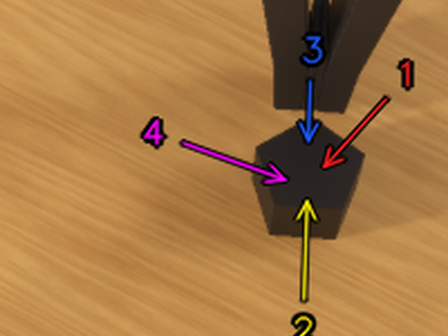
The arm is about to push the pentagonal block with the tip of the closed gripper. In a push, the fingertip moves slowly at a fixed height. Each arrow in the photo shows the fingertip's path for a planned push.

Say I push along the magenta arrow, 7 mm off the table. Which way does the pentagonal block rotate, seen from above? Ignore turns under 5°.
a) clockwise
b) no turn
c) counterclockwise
b
